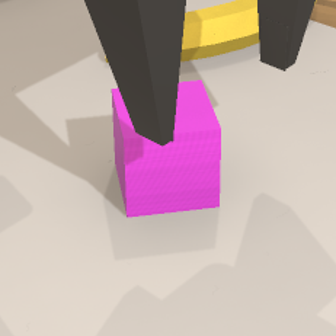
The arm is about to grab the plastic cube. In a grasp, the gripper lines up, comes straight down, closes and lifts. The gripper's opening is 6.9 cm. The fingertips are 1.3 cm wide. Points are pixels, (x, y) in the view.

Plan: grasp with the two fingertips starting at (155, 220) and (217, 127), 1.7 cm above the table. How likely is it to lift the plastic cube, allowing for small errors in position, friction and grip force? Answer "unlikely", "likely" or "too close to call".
too close to call
